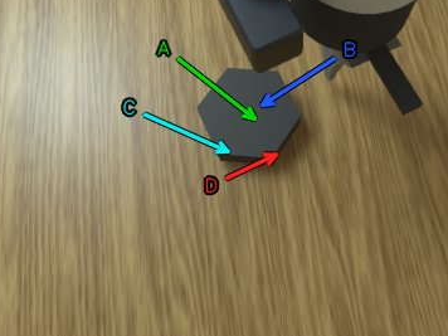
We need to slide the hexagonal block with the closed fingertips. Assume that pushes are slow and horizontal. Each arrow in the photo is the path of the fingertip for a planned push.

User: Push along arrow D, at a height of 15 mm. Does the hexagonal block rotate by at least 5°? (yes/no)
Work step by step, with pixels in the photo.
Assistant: The push goes from (226, 178) to (275, 154).
In the photo, it goes mostly right.
The center of mass is at (249, 115).
The push's line passes below the center of mass.
Pushing right, below the center of mass, turns it counterclockwise.
Answer: yes
